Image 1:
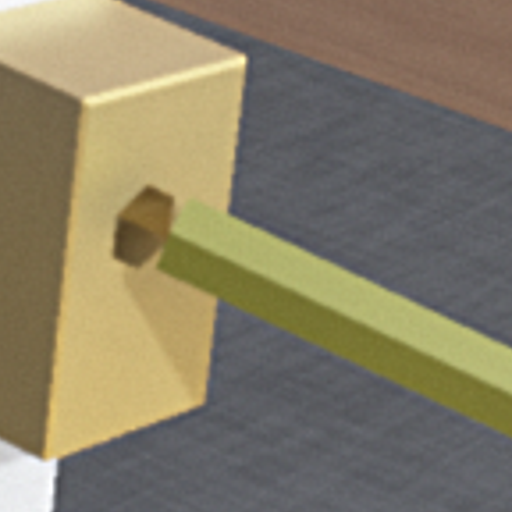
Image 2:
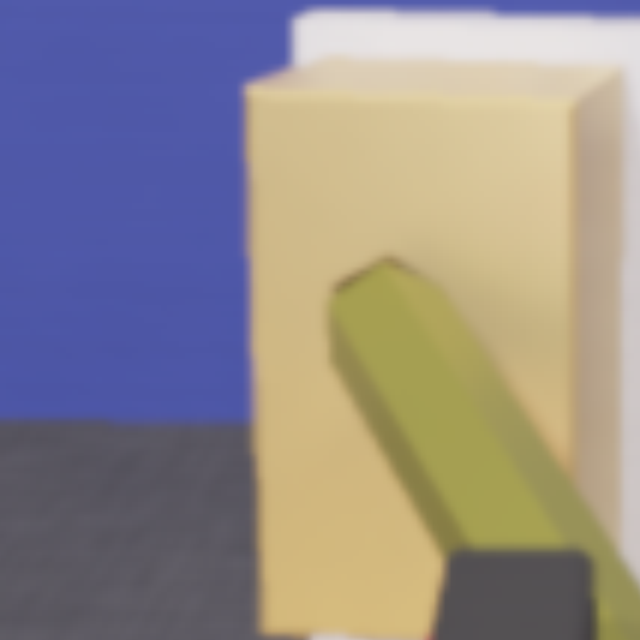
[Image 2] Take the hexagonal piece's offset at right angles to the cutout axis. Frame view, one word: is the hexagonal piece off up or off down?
up
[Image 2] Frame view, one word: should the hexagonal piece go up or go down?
down
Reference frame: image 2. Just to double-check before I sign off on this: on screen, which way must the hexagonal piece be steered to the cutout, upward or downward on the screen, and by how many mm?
Downward, 0.6 mm
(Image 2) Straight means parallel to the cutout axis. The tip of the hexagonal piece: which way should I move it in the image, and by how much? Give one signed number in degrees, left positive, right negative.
-29°
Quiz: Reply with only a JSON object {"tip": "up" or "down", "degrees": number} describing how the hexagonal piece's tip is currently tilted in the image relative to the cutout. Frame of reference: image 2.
{"tip": "up", "degrees": 17}
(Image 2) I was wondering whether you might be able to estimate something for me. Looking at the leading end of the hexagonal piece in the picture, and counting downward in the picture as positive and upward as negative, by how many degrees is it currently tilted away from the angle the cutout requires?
-17°
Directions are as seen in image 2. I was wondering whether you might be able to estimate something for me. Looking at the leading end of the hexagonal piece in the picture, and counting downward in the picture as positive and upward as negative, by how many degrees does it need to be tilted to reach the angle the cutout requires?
+17°
